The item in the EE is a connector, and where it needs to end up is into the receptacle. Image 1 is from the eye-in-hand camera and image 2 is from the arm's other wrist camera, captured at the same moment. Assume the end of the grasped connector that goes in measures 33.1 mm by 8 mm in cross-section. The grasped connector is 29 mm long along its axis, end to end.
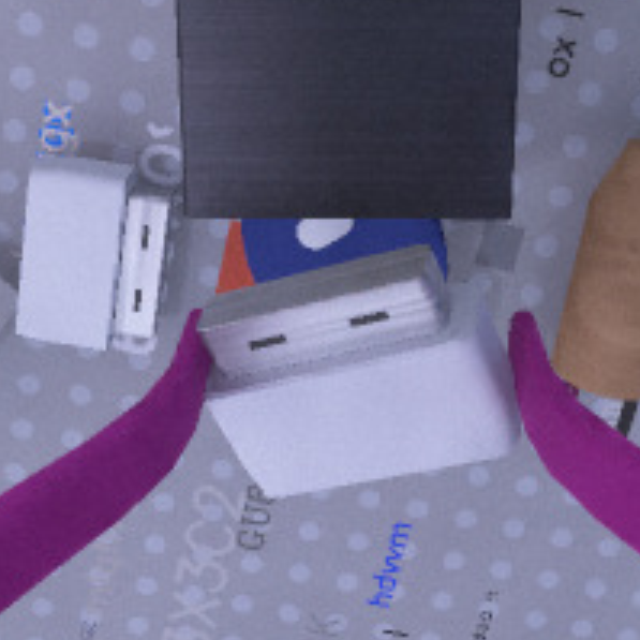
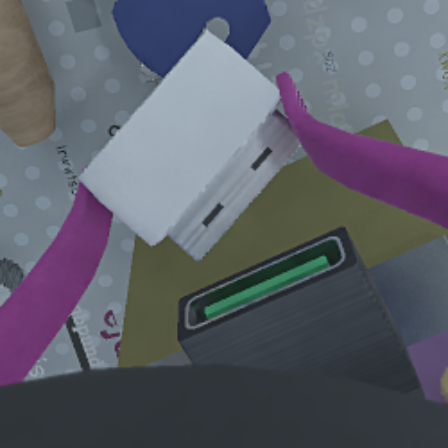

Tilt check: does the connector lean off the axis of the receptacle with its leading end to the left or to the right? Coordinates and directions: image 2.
Right
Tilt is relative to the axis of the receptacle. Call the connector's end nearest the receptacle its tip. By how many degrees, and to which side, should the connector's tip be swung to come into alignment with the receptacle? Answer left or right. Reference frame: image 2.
19 degrees, left
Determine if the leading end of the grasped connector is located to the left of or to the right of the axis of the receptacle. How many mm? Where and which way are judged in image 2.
Right, 6 mm
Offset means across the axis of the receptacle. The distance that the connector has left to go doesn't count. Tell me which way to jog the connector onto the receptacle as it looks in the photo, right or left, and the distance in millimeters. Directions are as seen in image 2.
Left, 6 millimeters
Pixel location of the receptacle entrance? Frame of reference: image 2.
[263, 282]
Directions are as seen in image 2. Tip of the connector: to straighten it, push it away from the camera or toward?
Away
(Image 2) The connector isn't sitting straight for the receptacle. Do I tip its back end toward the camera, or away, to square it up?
Toward
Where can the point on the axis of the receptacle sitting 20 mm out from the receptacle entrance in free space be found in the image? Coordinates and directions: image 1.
[348, 350]
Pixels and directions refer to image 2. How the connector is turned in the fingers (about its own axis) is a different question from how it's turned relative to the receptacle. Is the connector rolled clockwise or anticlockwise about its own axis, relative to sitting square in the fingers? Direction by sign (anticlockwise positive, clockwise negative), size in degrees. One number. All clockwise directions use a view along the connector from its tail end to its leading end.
+9
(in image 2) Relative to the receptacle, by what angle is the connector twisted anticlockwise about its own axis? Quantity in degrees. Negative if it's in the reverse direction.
+11
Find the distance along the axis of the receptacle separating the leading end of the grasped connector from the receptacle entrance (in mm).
14 mm
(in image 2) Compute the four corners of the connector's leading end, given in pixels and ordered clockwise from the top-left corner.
[302, 131], [308, 137], [197, 264], [197, 252]
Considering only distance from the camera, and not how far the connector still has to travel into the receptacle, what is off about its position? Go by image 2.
It is too far from the camera
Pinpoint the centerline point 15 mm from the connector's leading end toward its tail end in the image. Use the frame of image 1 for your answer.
[353, 371]
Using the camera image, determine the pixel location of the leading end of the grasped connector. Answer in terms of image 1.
[310, 286]
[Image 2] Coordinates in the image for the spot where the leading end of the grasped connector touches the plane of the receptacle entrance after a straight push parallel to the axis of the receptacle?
[282, 251]
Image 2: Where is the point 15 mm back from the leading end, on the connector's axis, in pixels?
[195, 147]
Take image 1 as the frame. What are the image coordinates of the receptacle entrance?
[348, 200]
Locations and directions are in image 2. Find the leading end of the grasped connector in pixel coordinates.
[251, 196]
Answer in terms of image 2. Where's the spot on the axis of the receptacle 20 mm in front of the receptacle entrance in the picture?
[217, 202]
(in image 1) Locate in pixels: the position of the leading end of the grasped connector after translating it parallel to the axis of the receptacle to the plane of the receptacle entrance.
[309, 182]
